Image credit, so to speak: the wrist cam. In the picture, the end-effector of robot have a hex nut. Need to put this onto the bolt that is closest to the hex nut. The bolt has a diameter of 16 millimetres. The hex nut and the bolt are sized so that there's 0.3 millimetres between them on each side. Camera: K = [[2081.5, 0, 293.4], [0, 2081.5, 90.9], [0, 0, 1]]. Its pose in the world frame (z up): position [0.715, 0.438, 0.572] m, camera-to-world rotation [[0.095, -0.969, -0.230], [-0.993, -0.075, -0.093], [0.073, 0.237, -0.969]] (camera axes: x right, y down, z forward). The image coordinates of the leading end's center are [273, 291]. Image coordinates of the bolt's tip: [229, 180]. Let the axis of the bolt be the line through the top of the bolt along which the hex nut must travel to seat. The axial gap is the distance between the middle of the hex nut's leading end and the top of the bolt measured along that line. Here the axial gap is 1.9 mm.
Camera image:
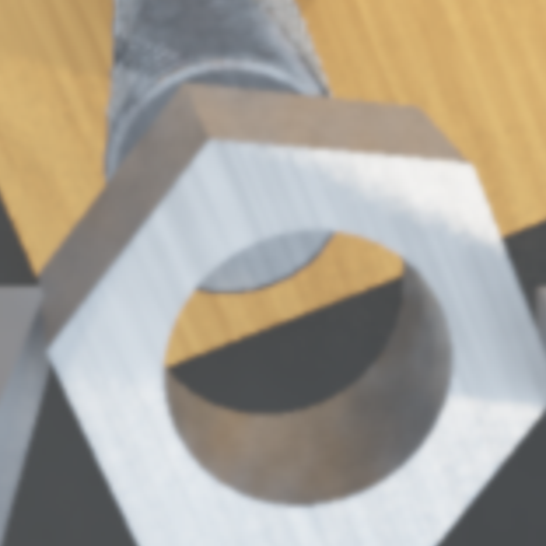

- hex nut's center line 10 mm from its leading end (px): [299, 347]
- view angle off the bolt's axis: 16°
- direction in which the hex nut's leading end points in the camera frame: [-0.16, -0.24, 0.96]
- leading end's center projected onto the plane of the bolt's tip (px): [271, 281]
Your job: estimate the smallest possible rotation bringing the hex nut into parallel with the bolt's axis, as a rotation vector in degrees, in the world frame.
[-5, 0, 0]
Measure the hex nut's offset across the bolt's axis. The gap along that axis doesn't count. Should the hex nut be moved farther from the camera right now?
No
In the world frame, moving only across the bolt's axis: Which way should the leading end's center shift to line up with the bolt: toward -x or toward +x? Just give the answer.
+x
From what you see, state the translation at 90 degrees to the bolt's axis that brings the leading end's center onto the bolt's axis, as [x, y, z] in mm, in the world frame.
[6.4, 3.2, 0.0]
